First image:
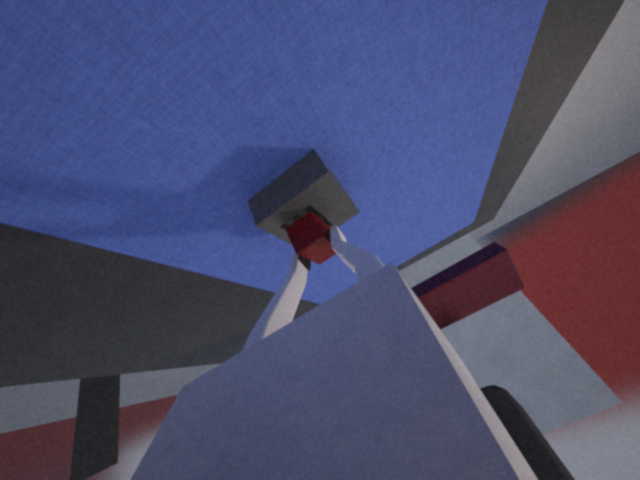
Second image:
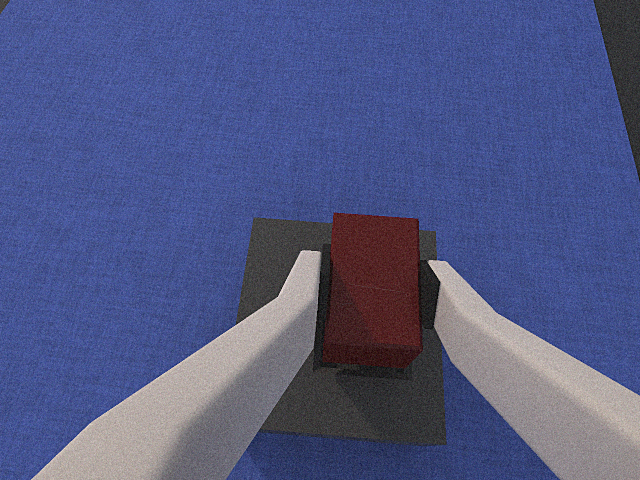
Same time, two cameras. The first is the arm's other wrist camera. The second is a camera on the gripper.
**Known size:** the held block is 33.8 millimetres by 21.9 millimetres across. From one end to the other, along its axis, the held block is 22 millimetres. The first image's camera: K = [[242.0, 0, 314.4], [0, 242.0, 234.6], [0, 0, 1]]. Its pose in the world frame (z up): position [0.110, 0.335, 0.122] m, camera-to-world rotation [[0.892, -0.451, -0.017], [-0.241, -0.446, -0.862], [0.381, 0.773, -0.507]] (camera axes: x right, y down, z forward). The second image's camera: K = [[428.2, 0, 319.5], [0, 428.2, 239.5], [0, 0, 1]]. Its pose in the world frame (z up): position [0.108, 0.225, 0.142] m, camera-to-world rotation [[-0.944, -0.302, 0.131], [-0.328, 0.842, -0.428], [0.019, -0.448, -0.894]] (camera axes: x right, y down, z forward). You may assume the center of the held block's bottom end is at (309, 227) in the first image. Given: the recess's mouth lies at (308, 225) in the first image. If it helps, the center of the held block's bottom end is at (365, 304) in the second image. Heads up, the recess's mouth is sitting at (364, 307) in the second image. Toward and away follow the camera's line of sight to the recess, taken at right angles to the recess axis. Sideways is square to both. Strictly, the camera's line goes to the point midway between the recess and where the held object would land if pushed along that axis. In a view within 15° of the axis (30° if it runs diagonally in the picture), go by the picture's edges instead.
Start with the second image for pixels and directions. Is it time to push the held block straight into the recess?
Yes. It's lined up and straight, so guide it straight in.
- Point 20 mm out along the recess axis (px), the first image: (318, 247)
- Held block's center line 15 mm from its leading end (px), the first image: (317, 243)
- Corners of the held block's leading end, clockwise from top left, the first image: (286, 228), (309, 211), (329, 227), (308, 241)
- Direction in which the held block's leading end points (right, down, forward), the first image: [-0.39, -0.77, 0.50]
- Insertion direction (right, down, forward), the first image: [-0.38, -0.77, 0.51]
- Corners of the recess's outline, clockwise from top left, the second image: (328, 249), (403, 255), (405, 372), (319, 365)
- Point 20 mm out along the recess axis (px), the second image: (373, 282)
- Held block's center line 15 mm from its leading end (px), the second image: (371, 286)
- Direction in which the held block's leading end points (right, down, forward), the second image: [-0.01, 0.45, 0.89]
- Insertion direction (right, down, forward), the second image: [-0.02, 0.45, 0.89]
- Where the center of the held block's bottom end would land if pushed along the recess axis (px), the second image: (364, 307)
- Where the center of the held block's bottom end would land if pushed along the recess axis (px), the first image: (308, 225)
